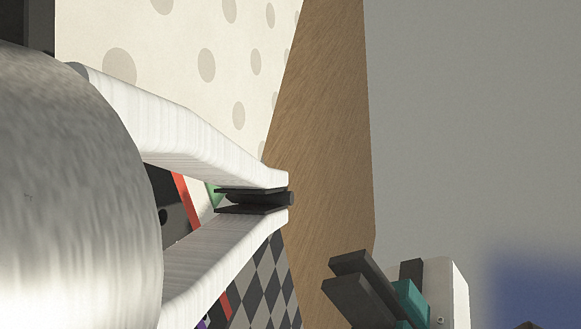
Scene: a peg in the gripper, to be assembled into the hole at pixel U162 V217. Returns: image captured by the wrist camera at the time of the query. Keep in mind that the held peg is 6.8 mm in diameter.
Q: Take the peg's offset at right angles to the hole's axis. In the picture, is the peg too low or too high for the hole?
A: It's too high in the picture.

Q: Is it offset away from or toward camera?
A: Away

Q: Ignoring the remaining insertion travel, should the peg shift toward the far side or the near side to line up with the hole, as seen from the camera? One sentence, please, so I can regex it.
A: It should shift toward the near side.

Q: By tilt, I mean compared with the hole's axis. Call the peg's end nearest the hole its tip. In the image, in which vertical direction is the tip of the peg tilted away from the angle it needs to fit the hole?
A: Down

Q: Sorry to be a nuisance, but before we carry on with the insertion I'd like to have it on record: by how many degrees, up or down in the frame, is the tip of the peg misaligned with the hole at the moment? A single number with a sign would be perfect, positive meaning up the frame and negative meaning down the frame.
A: -2.2°

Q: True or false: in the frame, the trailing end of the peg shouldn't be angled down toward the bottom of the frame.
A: False
